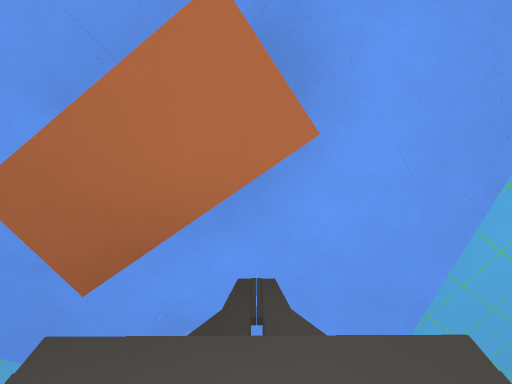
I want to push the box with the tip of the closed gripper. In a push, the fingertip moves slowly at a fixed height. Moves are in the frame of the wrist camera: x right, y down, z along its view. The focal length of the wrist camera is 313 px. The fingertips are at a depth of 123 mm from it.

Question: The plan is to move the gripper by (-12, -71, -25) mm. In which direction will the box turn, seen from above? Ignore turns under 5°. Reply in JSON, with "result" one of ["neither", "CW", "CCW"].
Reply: {"result": "CCW"}
